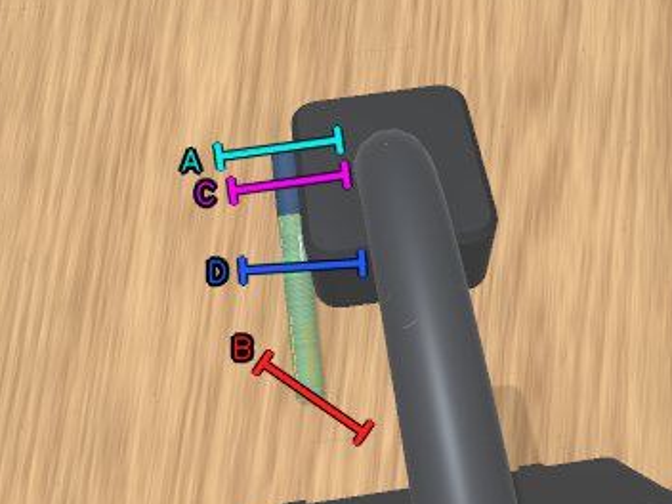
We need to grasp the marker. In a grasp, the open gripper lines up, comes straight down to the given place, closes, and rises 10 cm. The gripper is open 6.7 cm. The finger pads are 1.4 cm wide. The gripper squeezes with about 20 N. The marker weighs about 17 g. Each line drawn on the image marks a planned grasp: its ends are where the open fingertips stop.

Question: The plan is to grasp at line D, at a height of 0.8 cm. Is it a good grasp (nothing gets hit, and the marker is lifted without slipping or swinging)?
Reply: Yes.
